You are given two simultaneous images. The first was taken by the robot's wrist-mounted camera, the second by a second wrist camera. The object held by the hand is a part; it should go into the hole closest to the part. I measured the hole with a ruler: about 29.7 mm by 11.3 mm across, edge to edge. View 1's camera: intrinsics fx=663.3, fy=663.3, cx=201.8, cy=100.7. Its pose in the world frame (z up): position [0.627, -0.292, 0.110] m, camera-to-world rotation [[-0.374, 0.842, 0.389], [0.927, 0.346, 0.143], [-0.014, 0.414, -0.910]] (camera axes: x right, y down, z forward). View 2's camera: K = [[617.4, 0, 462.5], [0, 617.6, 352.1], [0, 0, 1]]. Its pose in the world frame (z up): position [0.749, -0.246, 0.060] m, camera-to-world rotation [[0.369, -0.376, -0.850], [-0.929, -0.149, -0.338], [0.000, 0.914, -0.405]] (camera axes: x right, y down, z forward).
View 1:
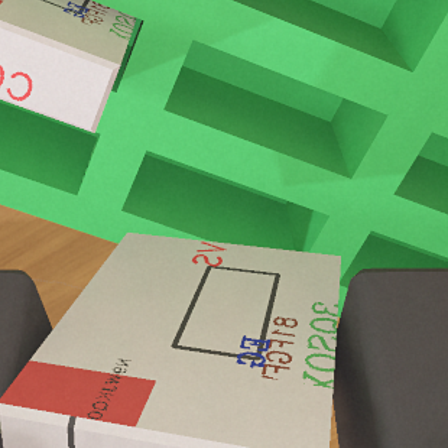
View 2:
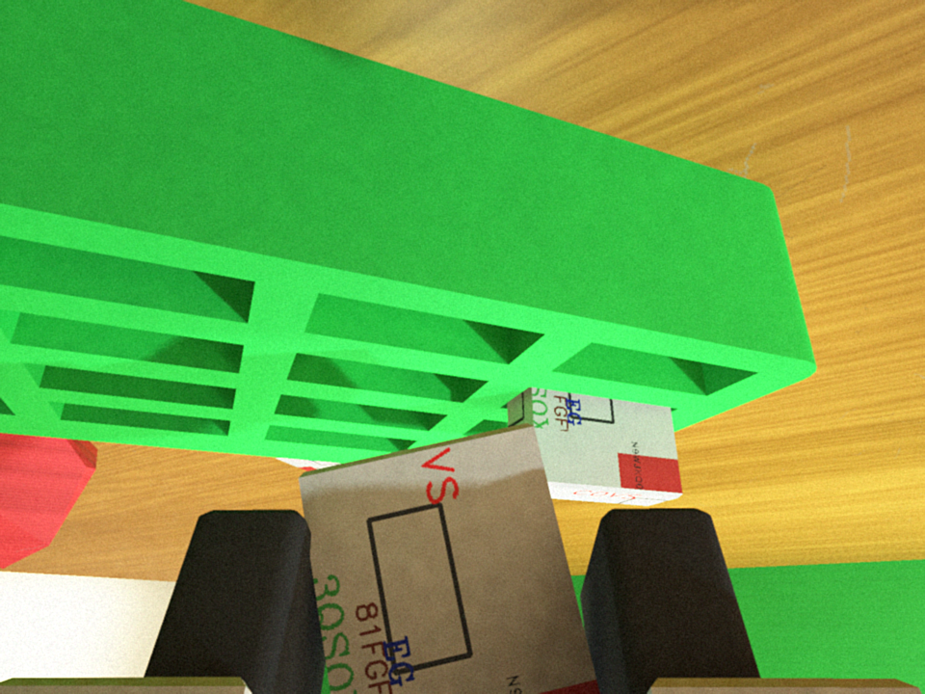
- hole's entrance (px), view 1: x=225, y=213
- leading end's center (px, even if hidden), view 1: x=230, y=274
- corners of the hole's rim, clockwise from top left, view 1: x=146, y=150, x=330, y=215, x=297, y=271, x=121, y=210
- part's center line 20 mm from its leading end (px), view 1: x=194, y=371
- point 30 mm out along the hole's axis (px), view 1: x=230, y=367
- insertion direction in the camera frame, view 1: [0.01, -0.41, 0.91]
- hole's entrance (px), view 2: x=425, y=333
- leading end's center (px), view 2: x=419, y=450
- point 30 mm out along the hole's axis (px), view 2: x=418, y=575
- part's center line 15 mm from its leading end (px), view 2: x=444, y=576
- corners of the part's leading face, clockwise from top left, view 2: x=304, y=471, x=527, y=422, x=521, y=431, x=320, y=475
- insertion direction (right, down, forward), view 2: [0.00, -0.91, 0.40]
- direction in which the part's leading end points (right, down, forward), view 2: [-0.21, -0.95, 0.24]
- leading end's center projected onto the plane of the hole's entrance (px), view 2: x=422, y=336
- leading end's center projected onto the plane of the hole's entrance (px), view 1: x=228, y=207

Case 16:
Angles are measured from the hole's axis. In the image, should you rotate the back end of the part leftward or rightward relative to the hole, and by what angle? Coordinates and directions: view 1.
Rightward, 12°

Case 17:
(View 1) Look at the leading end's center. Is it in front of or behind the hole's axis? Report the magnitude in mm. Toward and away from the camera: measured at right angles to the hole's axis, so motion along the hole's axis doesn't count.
in front, 1.0 mm

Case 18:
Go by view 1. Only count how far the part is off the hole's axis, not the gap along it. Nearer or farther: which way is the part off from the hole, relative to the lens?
Nearer

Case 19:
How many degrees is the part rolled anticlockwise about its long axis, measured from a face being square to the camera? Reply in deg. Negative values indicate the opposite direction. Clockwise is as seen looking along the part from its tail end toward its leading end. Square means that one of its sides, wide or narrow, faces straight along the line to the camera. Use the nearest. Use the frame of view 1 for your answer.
+17

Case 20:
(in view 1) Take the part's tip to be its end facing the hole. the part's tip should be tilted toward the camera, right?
yes

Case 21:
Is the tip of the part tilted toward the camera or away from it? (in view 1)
away

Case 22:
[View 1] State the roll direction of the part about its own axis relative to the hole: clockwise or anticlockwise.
anticlockwise

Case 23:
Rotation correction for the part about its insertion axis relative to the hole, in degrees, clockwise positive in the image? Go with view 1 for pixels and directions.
+23
